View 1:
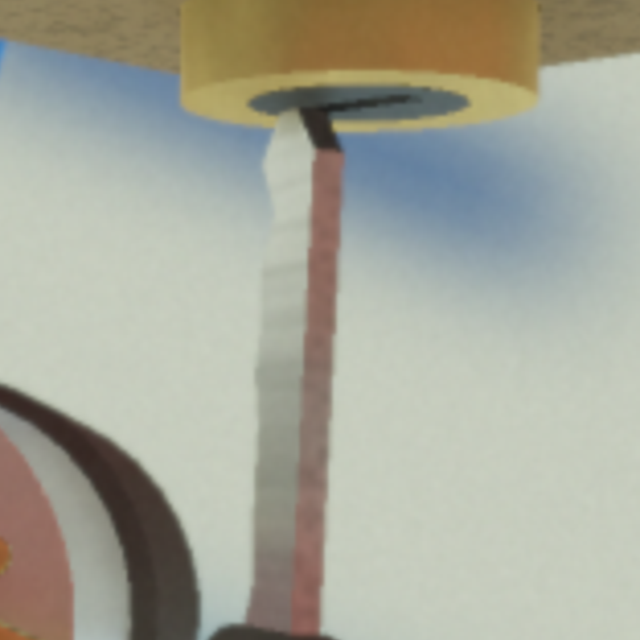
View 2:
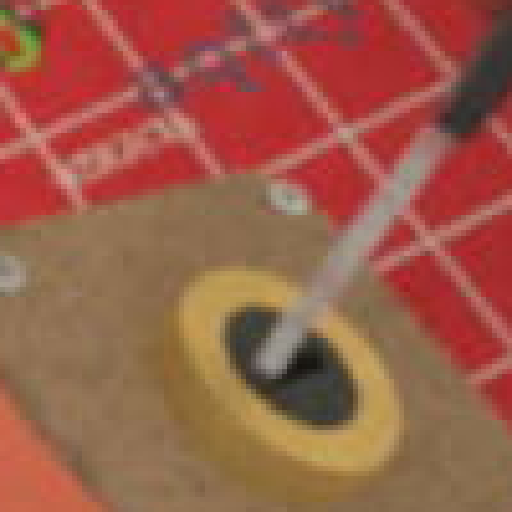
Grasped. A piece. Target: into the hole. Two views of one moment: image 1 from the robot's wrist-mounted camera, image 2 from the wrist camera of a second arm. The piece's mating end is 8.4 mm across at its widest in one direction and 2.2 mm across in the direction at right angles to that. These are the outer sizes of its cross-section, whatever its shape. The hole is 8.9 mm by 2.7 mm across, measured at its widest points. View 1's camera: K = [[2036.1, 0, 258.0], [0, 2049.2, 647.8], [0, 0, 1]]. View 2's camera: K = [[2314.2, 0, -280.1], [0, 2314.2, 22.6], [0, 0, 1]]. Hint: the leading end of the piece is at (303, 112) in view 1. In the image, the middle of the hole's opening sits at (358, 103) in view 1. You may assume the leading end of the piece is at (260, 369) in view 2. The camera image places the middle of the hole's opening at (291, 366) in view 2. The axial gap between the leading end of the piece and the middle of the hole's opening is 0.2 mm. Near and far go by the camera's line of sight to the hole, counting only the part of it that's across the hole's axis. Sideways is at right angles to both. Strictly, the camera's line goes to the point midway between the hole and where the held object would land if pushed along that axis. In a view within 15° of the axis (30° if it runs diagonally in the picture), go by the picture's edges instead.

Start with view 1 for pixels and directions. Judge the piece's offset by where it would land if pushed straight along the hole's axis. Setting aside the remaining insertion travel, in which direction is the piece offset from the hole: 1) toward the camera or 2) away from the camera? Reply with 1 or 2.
2

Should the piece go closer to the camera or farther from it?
Closer

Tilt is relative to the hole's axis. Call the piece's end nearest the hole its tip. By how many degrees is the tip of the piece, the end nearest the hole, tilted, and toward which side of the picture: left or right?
2° to the right

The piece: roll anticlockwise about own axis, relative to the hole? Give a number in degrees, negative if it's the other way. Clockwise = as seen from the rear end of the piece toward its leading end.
25

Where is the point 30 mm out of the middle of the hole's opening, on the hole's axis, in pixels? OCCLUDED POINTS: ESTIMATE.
(355, 572)

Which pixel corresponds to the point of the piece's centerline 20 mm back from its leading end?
(288, 421)

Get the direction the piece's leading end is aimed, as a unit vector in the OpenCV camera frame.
[0.05, -1.00, -0.07]

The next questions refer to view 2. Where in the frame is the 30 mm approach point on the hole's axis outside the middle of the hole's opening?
(484, 146)

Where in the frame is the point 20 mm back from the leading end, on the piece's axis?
(375, 218)

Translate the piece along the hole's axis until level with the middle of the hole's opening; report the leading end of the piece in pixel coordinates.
(259, 371)

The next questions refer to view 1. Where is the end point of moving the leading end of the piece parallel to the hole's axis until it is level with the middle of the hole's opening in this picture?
(303, 109)
